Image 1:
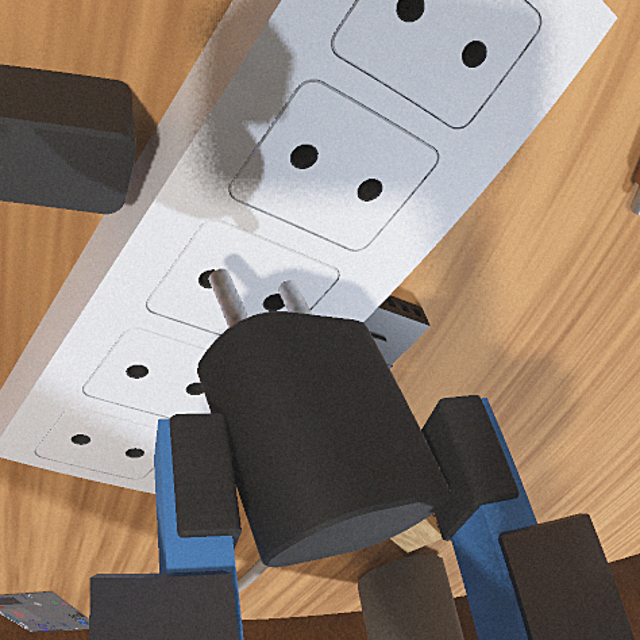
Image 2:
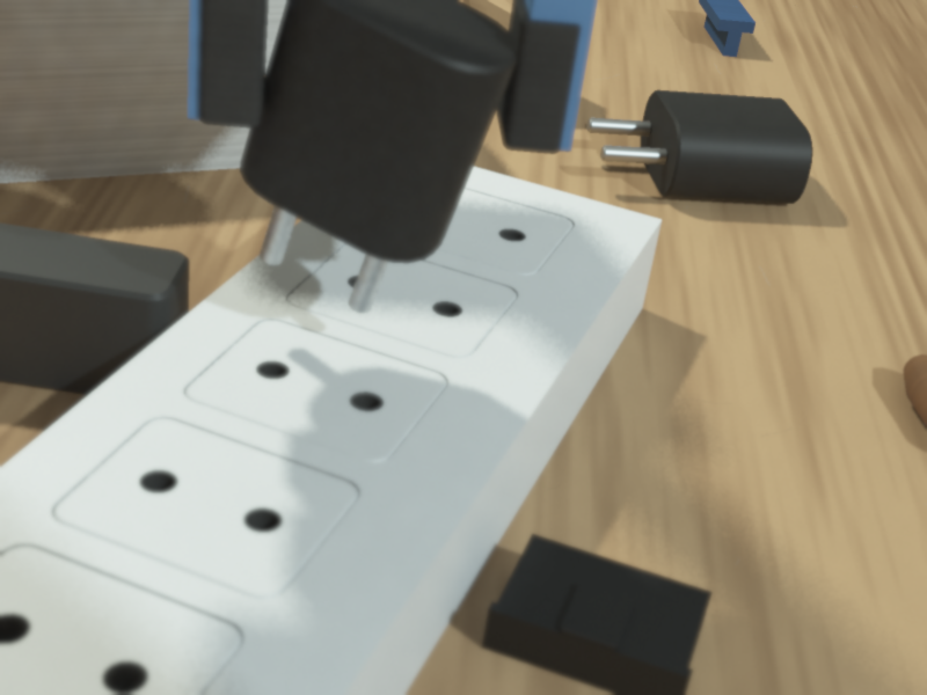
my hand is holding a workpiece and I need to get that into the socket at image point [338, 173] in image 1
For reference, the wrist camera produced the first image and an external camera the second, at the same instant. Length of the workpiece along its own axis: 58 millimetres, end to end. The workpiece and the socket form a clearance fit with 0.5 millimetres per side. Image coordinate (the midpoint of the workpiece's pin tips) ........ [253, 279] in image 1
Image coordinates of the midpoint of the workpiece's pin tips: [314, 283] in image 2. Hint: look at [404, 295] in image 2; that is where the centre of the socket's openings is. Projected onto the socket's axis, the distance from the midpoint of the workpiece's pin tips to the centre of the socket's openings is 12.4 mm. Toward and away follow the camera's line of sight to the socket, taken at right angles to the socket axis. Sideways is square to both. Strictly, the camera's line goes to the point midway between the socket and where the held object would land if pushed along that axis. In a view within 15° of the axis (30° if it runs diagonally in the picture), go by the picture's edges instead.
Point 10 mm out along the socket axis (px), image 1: [352, 201]
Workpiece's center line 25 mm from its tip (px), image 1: [297, 377]
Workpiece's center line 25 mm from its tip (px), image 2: [352, 173]
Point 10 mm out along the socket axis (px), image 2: [409, 252]
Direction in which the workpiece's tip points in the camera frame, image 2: [-0.33, 0.74, 0.58]
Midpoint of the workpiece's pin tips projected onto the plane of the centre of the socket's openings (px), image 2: [310, 339]
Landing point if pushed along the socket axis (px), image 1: [244, 242]

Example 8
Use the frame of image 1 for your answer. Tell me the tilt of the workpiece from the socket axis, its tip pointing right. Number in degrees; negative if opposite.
-8

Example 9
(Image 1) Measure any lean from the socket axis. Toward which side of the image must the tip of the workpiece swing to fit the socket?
Right

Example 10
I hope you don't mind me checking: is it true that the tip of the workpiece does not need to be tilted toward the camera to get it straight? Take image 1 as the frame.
Yes

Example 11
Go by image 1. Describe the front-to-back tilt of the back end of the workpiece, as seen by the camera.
Leaning away from the camera

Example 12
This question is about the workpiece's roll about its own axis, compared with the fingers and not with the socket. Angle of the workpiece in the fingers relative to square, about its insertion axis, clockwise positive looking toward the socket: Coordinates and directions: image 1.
+25°

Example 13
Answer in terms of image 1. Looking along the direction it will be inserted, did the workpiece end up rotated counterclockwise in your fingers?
No

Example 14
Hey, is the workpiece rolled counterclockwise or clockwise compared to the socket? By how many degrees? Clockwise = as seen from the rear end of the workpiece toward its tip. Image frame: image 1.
1° counterclockwise

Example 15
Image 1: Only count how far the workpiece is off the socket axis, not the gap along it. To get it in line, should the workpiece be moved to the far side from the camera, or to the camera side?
To the camera side, 9 mm.

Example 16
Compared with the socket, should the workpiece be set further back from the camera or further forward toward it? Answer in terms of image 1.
Further forward

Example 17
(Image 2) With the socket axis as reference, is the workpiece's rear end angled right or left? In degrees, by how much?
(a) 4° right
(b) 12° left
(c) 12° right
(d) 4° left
c
